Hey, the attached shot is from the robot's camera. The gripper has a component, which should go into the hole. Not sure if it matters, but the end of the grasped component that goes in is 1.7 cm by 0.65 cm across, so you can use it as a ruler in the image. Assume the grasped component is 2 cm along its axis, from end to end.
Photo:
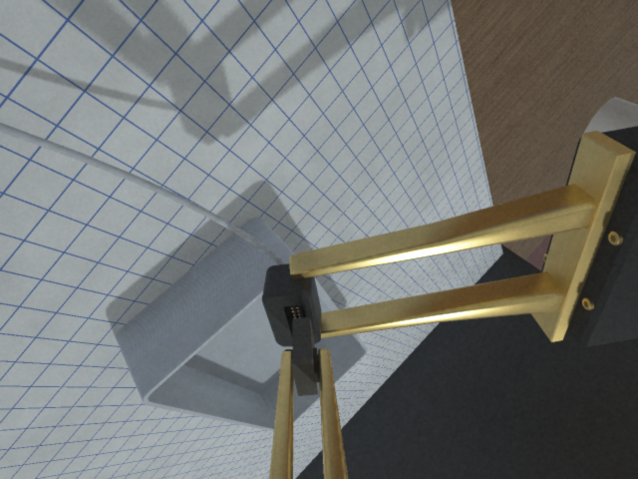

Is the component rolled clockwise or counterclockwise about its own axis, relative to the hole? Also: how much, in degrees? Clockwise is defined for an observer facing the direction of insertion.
Clockwise, 3°

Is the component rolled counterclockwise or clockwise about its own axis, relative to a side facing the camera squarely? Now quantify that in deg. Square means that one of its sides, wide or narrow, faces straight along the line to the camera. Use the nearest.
Counterclockwise, 6°

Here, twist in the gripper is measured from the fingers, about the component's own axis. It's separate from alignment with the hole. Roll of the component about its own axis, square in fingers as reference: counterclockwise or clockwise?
Counterclockwise

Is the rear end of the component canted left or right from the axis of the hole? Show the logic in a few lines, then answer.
Leading end at (304, 332)
20 mm back along its center line: (305, 378)
If it were straight, that would be at (302, 380)
The difference has a component of 2.9 px right
At about 2.95 px/mm, that's 2.9 / 2.95 = 1.0 mm
Its rear end leans asin(1.0 / 20) = 3° that way, so its leading end points left
Answer: Right

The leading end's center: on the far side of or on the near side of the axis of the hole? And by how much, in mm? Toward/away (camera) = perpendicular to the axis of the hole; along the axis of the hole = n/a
Far side, 2.2 mm

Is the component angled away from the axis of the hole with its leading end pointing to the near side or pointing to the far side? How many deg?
Far side, 2°
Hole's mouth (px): (297, 321)
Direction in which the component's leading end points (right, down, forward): [-0.05, -0.59, 0.81]
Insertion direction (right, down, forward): [0.01, -0.62, 0.79]
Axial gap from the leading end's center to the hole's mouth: 3.4 mm
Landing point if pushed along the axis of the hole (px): (304, 325)
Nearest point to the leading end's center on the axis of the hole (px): (296, 328)
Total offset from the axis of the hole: 3.6 mm
